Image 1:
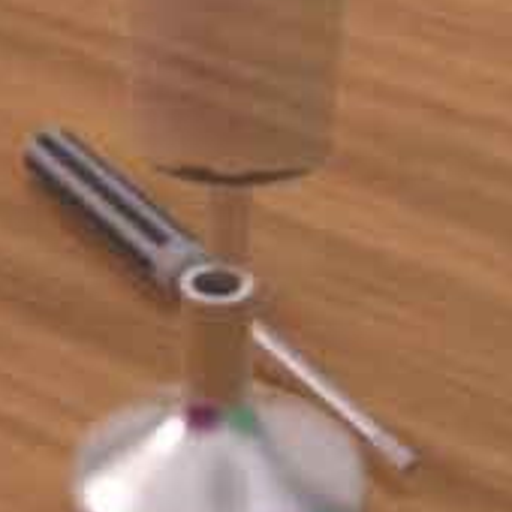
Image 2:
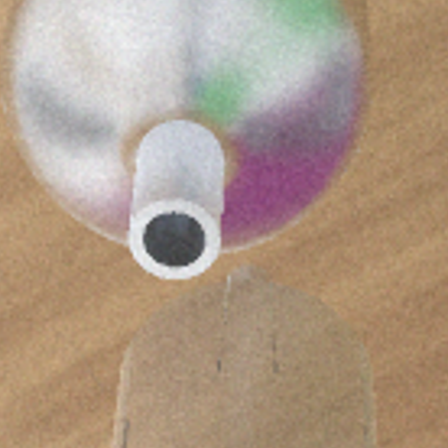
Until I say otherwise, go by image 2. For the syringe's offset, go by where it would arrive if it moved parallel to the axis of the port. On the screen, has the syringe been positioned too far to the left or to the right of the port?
It has been positioned too far to the right.
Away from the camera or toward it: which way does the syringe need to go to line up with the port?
toward
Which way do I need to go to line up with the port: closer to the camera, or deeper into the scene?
Closer to the camera.
